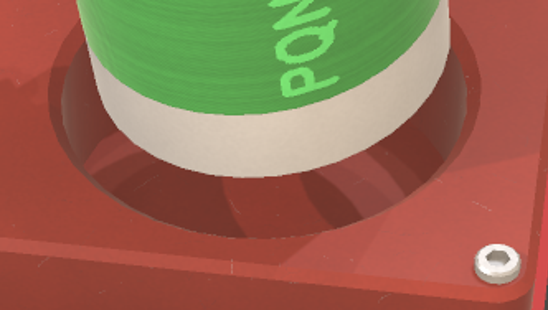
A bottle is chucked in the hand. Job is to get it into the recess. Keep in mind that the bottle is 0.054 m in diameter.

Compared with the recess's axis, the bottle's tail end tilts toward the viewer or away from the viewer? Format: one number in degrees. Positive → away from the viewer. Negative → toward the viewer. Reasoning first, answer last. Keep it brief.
If it were straight, the bottle would be seen about 48° from end-on
It's seen about 46° from end-on
Its tail end leans 48 - 46 = 2° toward the viewer, so its leading end points away from the viewer
Final answer: -2

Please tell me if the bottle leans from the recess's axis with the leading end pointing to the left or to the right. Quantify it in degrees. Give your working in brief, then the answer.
Leading end at (271, 56)
10 mm back along its center line: (264, 8)
If it were straight, that would be at (271, 6)
The difference has a component of 7.7 px to the left
At about 6.72 px/mm, that's 7.7 / 6.72 = 1.1 mm
Its tail end leans asin(1.1 / 10) = 6° that way, so its leading end points to the right
Final answer: 6° right

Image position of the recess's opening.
(262, 84)

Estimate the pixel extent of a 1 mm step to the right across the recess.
6.5

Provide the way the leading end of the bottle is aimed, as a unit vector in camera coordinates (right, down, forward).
[0.20, 0.61, 0.76]

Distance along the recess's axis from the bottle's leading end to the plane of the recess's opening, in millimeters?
5.4 mm

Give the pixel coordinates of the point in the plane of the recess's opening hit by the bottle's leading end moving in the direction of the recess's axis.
(271, 82)
